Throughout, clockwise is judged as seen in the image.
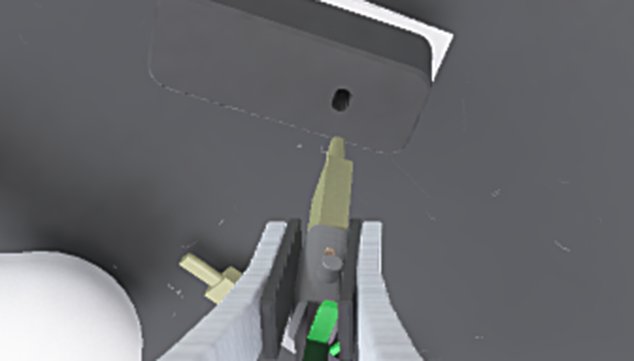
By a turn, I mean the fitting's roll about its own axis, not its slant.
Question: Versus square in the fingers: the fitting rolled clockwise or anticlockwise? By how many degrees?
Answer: 19° clockwise
